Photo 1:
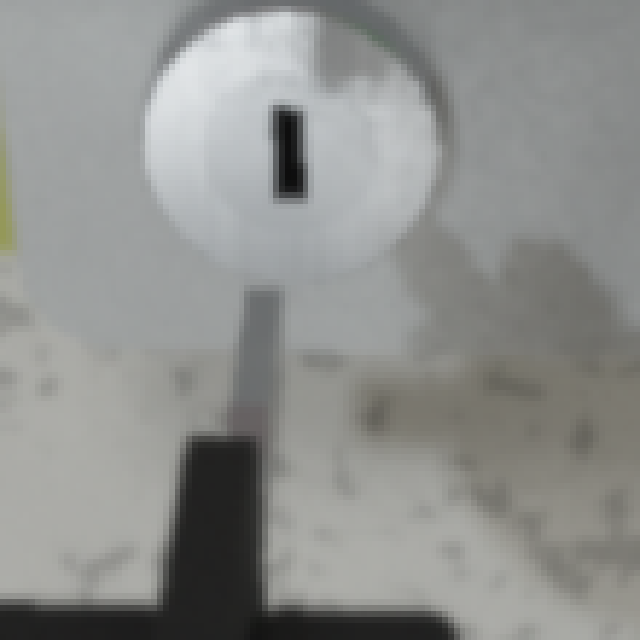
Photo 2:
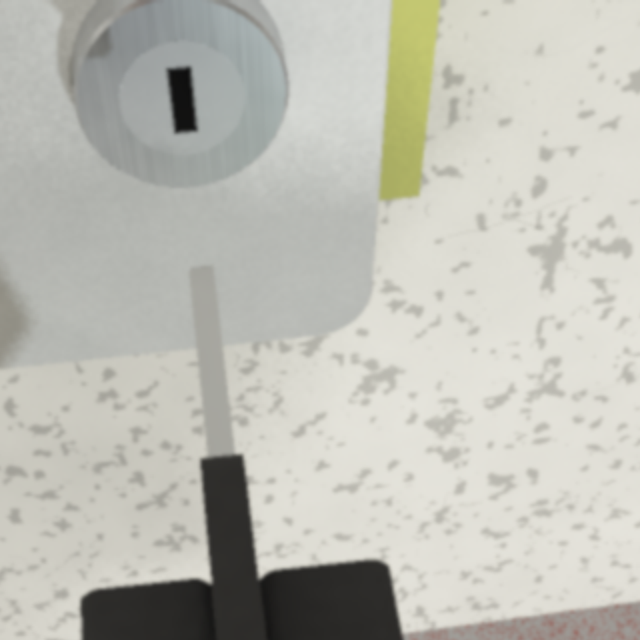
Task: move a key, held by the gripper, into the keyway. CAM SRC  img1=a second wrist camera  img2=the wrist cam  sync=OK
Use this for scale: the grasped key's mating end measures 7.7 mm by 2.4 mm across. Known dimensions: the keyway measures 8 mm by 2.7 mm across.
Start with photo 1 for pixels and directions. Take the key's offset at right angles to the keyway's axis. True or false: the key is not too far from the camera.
True

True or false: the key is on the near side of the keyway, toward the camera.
True
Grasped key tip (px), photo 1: [268, 304]
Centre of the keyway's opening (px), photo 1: [289, 153]
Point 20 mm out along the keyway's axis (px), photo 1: [273, 286]
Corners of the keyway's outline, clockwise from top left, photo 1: [271, 105], [305, 106], [307, 200], [273, 200]
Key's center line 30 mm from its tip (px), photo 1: [233, 588]
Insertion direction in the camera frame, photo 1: [0.04, -0.64, 0.77]
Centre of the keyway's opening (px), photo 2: [182, 100]
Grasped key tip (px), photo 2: [201, 275]
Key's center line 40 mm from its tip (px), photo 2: [240, 628]
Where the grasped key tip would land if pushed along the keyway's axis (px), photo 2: [184, 112]
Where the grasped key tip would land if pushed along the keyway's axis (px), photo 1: [289, 136]
